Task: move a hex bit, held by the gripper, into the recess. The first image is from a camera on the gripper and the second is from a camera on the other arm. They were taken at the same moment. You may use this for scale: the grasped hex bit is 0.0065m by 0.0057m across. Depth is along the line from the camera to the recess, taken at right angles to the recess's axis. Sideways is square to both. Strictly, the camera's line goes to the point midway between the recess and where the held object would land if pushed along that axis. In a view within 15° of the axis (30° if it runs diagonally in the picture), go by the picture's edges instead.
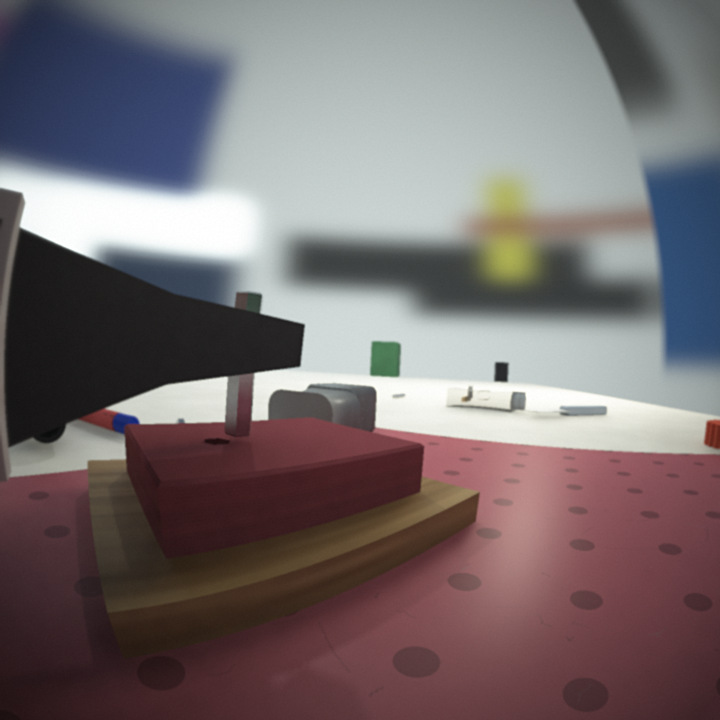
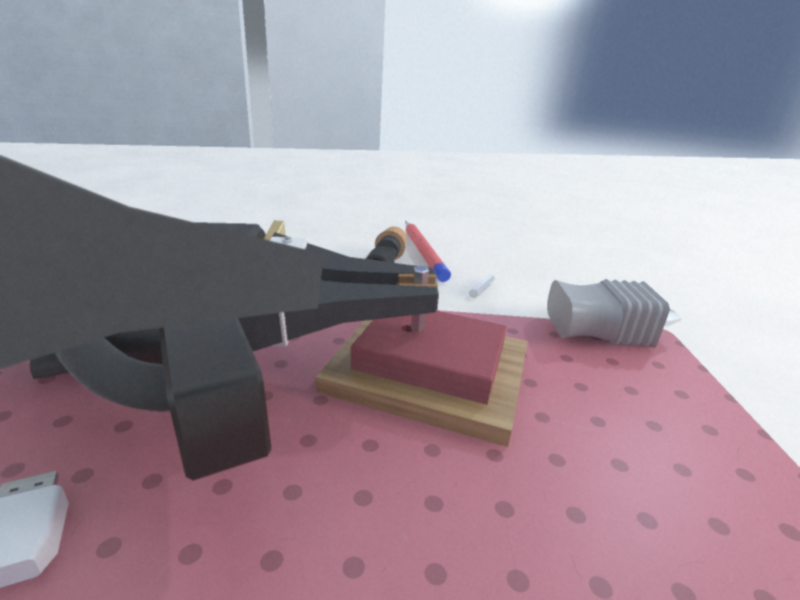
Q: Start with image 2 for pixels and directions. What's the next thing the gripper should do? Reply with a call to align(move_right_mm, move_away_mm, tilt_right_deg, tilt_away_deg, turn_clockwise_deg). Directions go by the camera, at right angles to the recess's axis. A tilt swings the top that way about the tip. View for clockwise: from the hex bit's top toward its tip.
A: align(-4.4, 2.3, 1, 5, -2)
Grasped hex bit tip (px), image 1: (237, 433)
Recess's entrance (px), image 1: (216, 441)
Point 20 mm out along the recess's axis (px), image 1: (218, 350)
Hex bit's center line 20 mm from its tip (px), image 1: (244, 344)
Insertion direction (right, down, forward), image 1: [-0.05, 1.00, -0.01]
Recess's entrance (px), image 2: (407, 328)
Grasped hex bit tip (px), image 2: (417, 328)
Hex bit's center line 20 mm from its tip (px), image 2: (419, 291)
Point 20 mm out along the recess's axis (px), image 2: (410, 290)
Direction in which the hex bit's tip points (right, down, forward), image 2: [-0.04, 0.85, 0.53]
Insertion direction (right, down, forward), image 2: [-0.06, 0.89, 0.46]
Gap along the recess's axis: 1.7 mm
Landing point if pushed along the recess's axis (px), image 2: (416, 331)
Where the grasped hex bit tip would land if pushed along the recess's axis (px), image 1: (237, 441)
